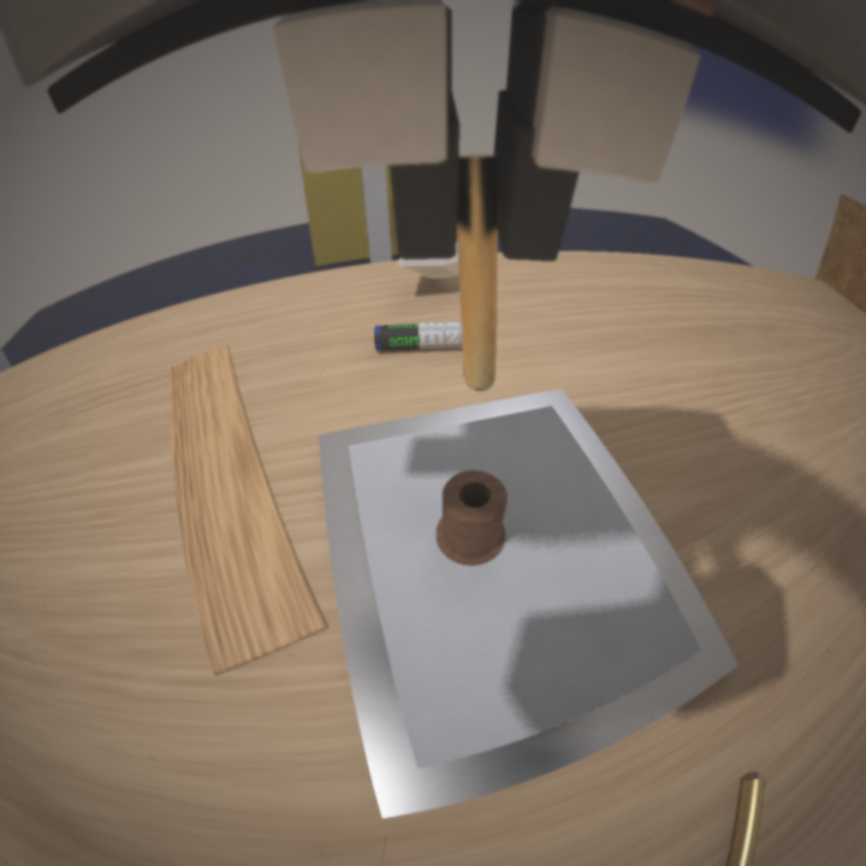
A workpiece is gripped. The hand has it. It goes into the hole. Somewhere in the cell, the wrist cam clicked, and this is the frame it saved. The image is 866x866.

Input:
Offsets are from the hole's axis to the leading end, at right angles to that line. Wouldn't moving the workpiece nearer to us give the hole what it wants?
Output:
Yes
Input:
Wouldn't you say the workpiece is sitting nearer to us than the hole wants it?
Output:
No
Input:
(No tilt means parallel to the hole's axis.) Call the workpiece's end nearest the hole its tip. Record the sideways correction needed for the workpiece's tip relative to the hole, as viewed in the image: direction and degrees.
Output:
Left, 3.2°
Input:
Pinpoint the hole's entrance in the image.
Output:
[475, 494]
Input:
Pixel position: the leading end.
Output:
[479, 387]
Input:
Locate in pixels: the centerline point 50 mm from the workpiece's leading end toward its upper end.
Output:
[474, 174]
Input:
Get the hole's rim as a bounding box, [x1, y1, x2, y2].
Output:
[459, 482, 490, 507]
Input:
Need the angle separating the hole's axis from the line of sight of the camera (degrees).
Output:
36.7°
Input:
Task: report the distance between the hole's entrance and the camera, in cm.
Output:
10.8 cm
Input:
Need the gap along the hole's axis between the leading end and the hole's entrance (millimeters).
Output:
28 mm
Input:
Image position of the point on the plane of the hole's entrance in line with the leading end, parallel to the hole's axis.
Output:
[473, 462]
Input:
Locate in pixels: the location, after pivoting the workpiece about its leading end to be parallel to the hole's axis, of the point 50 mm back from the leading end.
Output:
[490, 175]
